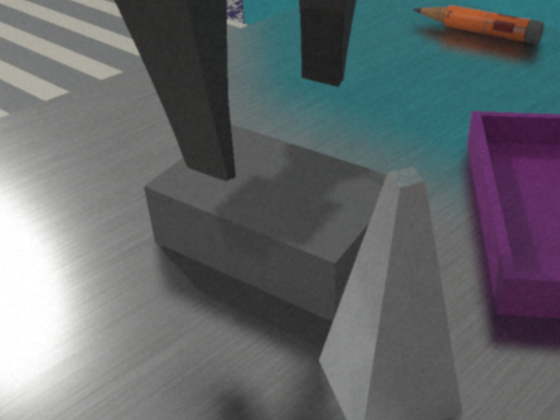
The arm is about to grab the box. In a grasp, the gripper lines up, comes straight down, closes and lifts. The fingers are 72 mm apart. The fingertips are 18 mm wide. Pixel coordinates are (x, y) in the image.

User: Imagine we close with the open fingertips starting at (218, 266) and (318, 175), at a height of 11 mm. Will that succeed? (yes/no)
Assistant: yes
